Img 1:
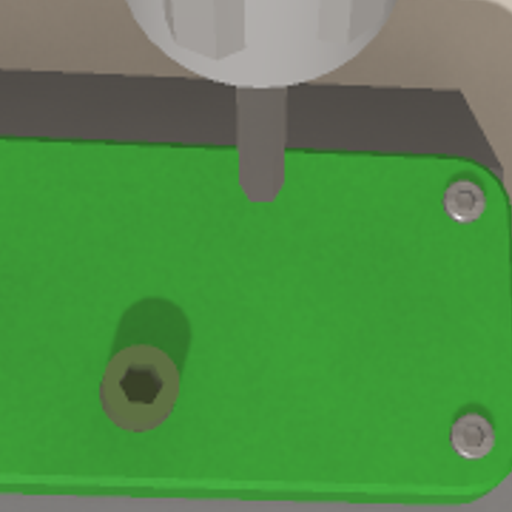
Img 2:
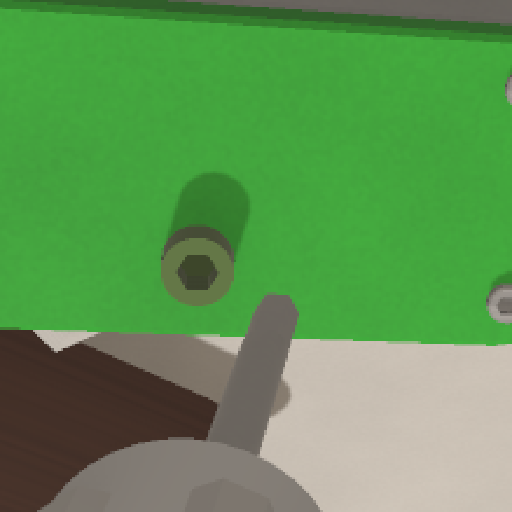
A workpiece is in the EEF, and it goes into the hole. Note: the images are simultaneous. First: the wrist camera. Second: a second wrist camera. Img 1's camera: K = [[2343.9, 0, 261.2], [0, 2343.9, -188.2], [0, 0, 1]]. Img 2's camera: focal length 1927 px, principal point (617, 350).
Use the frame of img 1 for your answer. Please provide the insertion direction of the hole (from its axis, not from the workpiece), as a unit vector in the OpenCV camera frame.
[-0.13, 0.43, 0.89]
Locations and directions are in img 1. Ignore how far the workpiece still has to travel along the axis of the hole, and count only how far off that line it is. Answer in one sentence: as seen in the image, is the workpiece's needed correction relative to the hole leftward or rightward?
Its needed correction is leftward.
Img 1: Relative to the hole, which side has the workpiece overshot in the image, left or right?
Right
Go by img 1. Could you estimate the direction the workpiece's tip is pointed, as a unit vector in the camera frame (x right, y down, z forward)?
[0.00, 0.44, 0.90]
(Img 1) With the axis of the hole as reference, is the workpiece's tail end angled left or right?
Left
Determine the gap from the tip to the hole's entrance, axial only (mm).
37.8
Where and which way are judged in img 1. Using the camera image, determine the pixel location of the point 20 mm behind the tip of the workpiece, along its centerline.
(261, 108)
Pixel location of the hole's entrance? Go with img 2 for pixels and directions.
(197, 272)
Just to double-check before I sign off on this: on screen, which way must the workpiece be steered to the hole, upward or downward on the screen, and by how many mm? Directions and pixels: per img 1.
Downward, 9.1 mm
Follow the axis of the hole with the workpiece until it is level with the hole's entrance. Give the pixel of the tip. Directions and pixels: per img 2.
(269, 192)
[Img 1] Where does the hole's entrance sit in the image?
(141, 383)
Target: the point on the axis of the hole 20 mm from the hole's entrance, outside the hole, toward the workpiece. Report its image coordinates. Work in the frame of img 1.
(159, 336)
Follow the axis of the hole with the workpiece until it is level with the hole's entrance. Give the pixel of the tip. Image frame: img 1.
(214, 293)
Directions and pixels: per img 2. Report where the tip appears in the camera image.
(277, 311)
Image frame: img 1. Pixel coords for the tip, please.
(261, 184)
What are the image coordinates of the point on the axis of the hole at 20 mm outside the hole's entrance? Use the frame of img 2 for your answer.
(194, 337)
